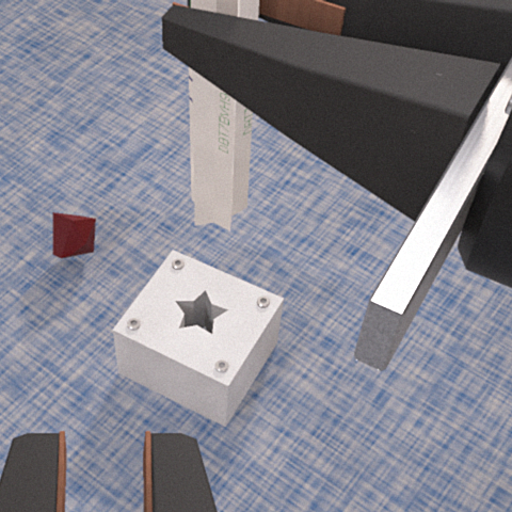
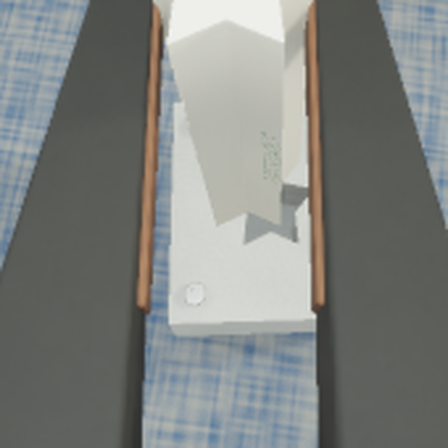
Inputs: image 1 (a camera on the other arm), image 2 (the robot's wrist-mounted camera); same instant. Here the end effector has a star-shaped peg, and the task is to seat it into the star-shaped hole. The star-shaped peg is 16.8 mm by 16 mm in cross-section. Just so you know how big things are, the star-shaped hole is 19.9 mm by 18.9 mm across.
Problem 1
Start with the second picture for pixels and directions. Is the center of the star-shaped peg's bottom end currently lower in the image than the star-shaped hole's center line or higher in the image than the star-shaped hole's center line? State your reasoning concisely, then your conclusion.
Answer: Bottom at (248, 180), star-shaped hole at (270, 204)
Gap along the axis ≈ 64.0 mm
Pushed straight in, it lands at (247, 244)
Its miss has a component of 40.0 px down in the image
Scale that way ≈ 4.79 px/mm
Offset = 40.0 / 4.79 = 8.4 mm
=> Lower
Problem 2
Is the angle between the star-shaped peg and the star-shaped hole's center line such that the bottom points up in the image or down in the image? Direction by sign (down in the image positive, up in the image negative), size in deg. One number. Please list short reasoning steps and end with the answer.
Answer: Bottom at (248, 180)
50 mm back along its center line: (239, 93)
If it were straight, that would be at (250, 93)
The difference has a component of 0.0 px up in the image
At about 7.96 px/mm, that's 0.0 / 7.96 = 0.0 mm
Its tail end leans asin(0.0 / 50) = 0° that way
=> 0
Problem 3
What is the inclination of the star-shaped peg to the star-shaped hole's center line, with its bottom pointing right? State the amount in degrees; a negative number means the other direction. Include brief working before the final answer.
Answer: Bottom at (248, 180)
50 mm back along its center line: (239, 93)
If it were straight, that would be at (250, 93)
The difference has a component of 10.5 px left
At about 8.01 px/mm, that's 10.5 / 8.01 = 1.3 mm
Its tail end leans asin(1.3 / 50) = 1° that way, so its bottom points right
=> +1
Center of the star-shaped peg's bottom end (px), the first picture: (217, 210)
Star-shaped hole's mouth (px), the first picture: (200, 312)
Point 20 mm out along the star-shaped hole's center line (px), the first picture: (200, 278)
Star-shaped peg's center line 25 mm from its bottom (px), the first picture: (218, 149)
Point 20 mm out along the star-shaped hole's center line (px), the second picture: (272, 185)
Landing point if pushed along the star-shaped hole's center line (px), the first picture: (213, 332)
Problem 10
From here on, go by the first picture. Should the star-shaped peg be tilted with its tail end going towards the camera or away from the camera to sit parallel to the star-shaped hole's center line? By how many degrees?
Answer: 1° away
